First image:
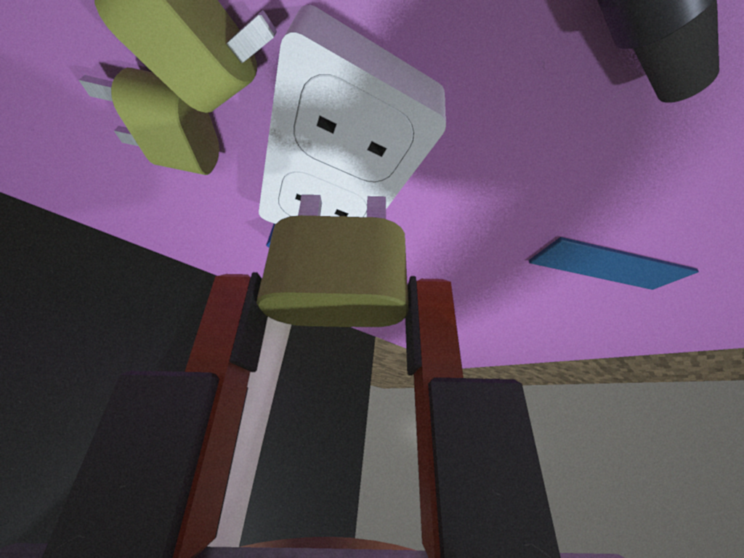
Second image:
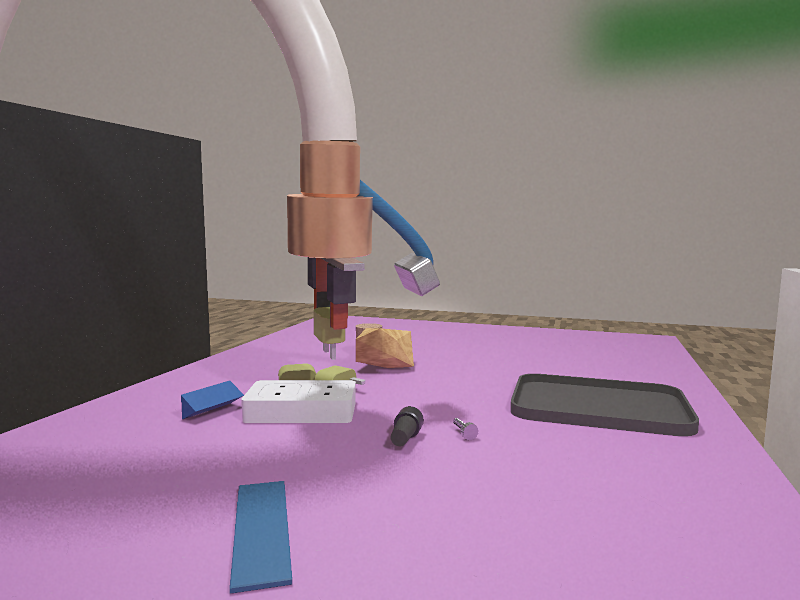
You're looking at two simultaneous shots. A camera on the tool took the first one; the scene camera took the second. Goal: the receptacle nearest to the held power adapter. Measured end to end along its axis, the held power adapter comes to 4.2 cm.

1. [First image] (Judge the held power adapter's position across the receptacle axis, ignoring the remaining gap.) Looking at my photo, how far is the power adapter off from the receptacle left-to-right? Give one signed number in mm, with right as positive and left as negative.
+1.8 mm
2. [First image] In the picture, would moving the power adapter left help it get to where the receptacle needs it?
Yes
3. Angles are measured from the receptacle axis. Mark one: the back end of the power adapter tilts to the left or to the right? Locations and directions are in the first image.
right
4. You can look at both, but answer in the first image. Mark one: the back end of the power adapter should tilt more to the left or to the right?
left
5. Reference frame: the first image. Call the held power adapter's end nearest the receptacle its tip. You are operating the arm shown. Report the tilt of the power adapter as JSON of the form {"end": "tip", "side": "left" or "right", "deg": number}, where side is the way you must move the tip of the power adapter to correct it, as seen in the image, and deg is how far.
{"end": "tip", "side": "right", "deg": 5}
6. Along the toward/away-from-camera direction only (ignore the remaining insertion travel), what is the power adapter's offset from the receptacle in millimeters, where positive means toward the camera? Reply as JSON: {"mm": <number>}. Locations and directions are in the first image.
{"mm": 1.3}
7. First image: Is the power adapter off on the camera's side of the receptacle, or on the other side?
the camera's side
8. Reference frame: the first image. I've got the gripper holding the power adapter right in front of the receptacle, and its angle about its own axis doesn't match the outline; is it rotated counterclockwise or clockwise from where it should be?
It's rotated 24° counterclockwise from where it should be.
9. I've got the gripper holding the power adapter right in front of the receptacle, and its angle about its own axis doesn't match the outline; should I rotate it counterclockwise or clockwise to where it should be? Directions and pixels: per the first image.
Rotate it 24° clockwise.
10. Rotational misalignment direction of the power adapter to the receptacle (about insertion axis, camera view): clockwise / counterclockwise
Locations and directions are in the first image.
counterclockwise
